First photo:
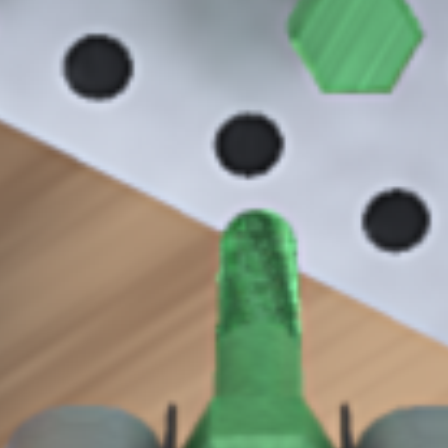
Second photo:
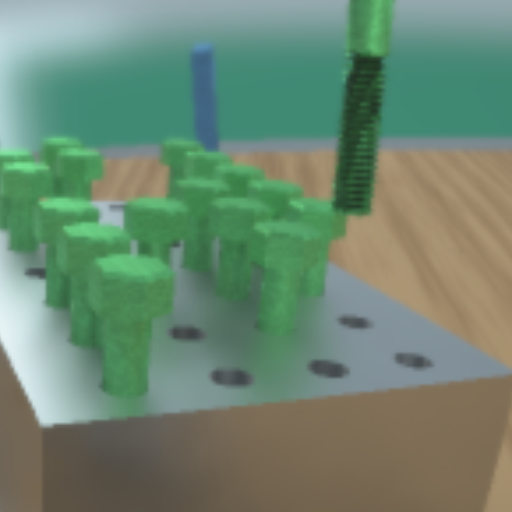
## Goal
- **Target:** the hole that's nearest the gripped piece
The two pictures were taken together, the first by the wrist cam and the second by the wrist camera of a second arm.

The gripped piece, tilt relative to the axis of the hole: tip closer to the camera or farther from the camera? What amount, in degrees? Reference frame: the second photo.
Farther, 2°
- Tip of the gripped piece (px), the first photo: (258, 242)
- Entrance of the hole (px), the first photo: (248, 145)
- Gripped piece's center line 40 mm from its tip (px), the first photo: (258, 422)
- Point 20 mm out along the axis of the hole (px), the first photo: (254, 206)
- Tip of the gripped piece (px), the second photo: (350, 211)
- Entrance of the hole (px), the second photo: (328, 368)
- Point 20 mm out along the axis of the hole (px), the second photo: (342, 267)
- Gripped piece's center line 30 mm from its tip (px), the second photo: (368, 43)
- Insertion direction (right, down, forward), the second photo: [-0.09, 0.93, 0.35]
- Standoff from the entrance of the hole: 30.5 mm
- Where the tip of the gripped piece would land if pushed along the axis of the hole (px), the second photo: (328, 368)
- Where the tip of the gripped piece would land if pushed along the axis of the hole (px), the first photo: (249, 145)
